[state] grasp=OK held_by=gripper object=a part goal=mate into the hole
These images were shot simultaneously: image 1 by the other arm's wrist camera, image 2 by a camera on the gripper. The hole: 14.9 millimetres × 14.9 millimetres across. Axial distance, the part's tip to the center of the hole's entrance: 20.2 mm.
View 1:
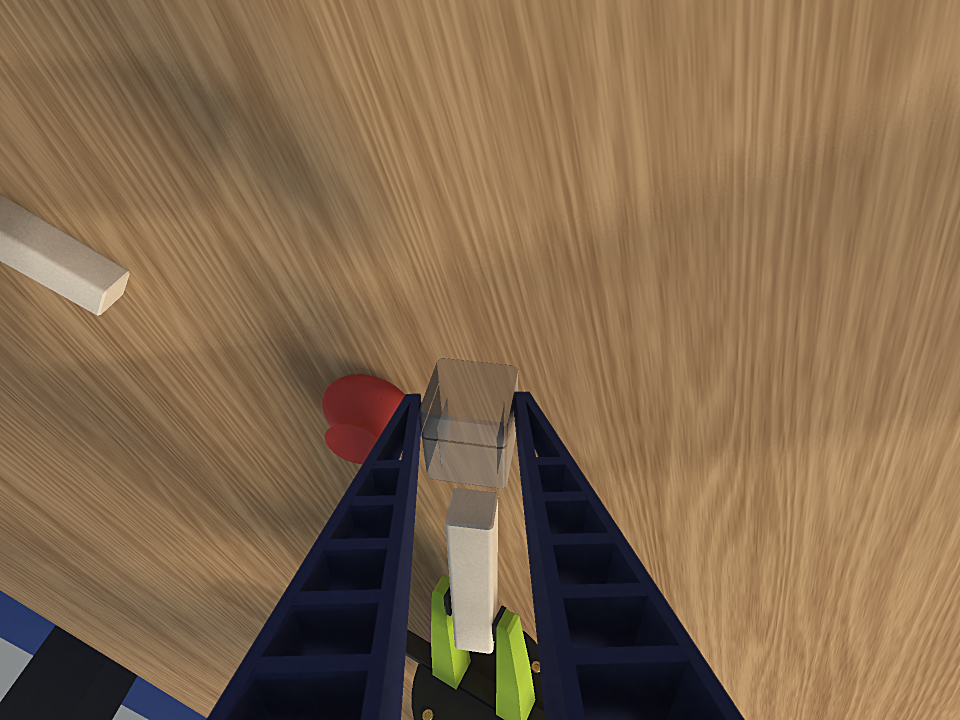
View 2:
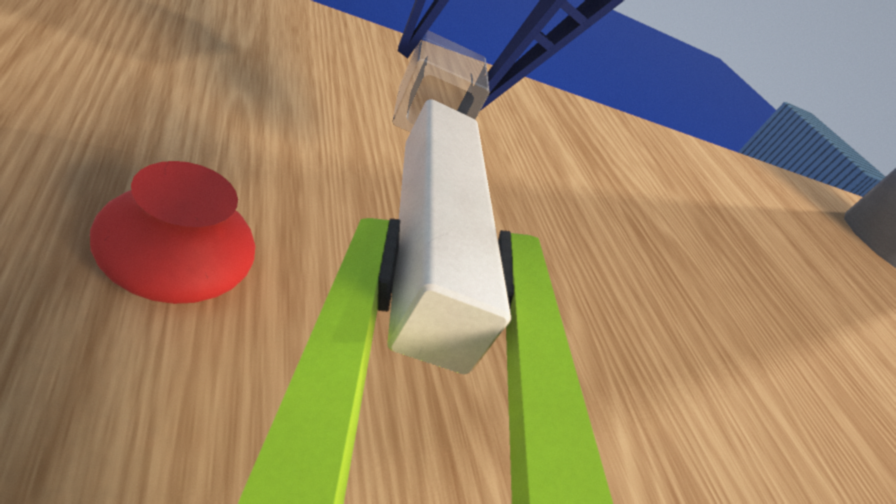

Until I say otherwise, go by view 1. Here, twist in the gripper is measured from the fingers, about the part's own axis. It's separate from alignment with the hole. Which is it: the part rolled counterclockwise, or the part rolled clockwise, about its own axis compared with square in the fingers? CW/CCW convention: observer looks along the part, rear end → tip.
clockwise
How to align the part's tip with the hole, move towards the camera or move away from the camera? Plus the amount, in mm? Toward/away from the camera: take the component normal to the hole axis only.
away, 2.7 mm
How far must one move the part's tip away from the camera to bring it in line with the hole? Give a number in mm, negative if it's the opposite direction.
+2.7
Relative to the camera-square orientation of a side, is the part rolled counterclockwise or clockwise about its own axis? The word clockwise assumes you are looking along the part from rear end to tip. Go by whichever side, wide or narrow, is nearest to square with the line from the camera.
counterclockwise
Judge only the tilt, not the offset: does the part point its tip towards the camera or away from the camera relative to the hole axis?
away
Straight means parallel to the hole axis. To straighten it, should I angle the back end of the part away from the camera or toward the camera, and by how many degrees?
Away from the camera, 4 degrees
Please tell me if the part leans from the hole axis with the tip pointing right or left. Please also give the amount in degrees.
right, 1°
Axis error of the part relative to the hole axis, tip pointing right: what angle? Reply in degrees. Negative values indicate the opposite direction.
+1
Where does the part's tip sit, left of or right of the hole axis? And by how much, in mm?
left, 1.1 mm
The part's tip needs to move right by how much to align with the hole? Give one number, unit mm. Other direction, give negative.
+1.1
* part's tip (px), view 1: (472, 506)
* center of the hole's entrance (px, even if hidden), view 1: (473, 453)
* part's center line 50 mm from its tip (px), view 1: (475, 602)
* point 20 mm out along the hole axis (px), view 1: (475, 497)
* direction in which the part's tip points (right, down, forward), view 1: [-0.01, -0.80, -0.59]
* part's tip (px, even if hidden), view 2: (441, 133)
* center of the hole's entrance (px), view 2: (439, 107)
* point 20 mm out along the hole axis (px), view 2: (437, 143)
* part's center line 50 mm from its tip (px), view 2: (445, 252)
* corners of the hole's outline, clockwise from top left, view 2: (425, 72), (476, 95), (453, 140), (404, 120)
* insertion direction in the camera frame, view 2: [0.01, -0.63, 0.77]
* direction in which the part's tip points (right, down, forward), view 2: [-0.02, -0.58, 0.82]
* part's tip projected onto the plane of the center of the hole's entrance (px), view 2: (442, 98)
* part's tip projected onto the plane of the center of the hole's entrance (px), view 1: (469, 461)
